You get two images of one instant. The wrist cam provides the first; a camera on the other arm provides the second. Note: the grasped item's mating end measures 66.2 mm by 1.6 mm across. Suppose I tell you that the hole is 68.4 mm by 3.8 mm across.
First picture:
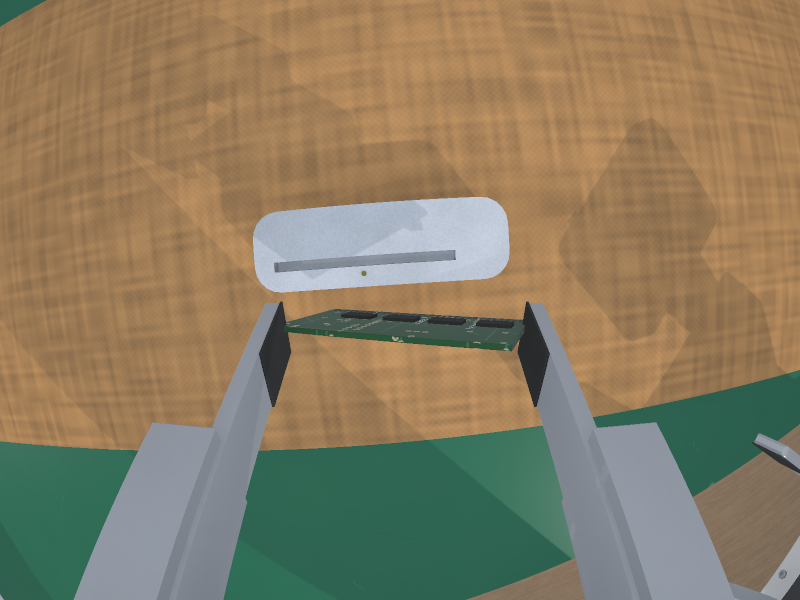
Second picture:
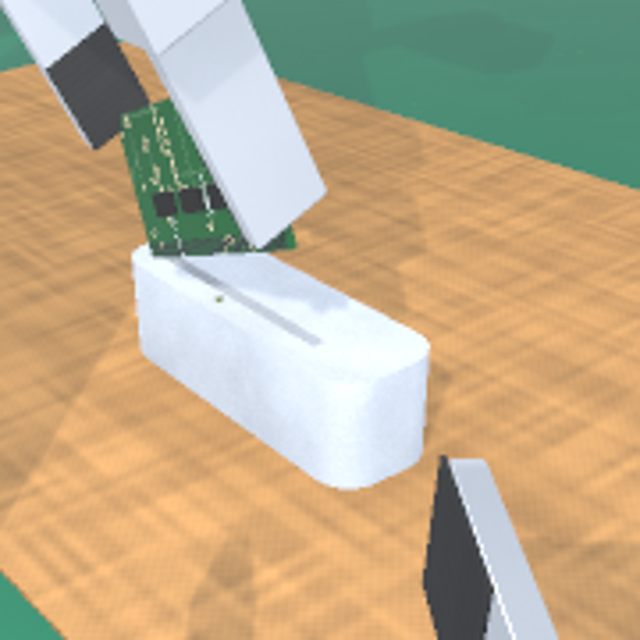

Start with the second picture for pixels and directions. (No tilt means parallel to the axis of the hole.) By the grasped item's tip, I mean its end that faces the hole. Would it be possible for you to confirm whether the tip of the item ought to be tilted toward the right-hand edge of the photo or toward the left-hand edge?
It ought to be tilted toward the left-hand edge.
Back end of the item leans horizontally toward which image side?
Left
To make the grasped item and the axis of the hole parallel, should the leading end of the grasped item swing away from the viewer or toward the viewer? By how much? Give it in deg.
18.3° away
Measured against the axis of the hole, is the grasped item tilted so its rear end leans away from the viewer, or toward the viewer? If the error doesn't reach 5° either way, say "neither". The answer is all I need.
away
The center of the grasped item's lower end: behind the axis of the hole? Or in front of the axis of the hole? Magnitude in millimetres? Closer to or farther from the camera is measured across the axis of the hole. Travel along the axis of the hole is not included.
27.6 mm in front
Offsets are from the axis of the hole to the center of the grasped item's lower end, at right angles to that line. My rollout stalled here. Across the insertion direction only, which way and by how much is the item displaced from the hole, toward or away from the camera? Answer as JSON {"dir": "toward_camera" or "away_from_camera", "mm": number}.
{"dir": "toward_camera", "mm": 27.6}
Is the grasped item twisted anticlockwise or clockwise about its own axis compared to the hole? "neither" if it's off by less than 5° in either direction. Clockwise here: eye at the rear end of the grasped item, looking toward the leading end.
neither
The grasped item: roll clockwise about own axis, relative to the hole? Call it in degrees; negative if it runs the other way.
3.7
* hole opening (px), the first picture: (363, 260)
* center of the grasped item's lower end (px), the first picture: (424, 316)
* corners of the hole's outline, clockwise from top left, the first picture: (273, 262), (455, 249), (455, 259), (274, 272)
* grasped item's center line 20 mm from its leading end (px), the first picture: (401, 327)
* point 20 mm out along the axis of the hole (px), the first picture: (357, 262)
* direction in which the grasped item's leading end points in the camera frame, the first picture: [0.37, -0.13, 0.92]
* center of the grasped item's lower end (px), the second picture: (216, 254)
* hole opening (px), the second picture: (234, 294)
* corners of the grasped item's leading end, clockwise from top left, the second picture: (154, 258), (160, 256), (294, 248), (287, 251)
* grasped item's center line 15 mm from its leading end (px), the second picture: (199, 187)
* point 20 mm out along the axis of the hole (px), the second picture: (231, 220)
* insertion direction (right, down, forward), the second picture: [0.06, 0.82, 0.57]
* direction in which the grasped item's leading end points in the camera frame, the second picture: [0.25, 0.93, 0.27]
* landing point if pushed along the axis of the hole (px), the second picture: (221, 347)
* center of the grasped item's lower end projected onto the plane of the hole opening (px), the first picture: (422, 307)
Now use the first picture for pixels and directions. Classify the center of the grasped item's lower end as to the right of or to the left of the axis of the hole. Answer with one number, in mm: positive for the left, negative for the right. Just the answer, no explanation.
-21.9
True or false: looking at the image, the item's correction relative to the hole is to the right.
False
